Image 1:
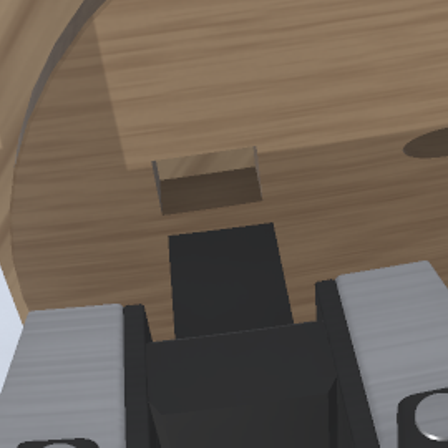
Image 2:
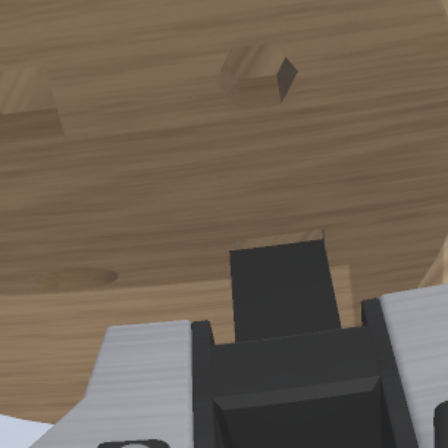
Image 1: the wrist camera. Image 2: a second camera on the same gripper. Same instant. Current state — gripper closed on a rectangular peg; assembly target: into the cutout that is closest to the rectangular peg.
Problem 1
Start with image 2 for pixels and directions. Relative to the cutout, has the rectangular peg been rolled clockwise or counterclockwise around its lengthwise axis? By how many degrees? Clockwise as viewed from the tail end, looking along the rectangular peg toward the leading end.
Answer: clockwise, 1°
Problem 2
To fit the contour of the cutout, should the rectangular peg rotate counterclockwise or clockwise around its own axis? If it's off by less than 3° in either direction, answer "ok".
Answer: ok
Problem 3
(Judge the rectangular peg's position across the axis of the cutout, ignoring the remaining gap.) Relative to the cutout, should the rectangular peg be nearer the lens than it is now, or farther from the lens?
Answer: Farther
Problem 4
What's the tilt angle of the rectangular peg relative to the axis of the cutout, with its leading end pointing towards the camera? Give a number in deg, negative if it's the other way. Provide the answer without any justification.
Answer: -1
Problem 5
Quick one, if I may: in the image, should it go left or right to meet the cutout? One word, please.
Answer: right
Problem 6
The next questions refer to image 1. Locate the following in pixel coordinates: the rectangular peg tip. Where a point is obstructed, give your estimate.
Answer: [223, 254]
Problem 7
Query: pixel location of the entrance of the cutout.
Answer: [208, 181]
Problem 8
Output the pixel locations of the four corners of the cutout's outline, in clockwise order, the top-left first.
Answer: [151, 161], [256, 145], [262, 201], [162, 215]
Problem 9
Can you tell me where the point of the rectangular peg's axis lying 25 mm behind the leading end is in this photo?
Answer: [248, 429]
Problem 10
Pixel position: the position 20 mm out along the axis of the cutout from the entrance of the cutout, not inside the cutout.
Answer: [225, 302]
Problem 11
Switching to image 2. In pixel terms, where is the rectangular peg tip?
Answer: [279, 267]
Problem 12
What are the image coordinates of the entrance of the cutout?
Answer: [283, 256]
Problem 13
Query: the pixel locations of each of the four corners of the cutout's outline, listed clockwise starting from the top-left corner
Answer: [235, 240], [324, 228], [328, 271], [243, 282]
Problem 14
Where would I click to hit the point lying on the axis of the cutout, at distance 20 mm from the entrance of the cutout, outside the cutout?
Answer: [297, 367]
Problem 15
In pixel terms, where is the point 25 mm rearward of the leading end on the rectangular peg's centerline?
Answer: [301, 423]
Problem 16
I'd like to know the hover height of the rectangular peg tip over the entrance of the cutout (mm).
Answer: 7.4 mm
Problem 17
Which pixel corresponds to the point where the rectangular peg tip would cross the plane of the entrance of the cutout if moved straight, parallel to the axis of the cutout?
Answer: [275, 230]
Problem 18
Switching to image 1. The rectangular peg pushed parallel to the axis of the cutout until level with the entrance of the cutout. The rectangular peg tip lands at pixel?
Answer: [217, 213]
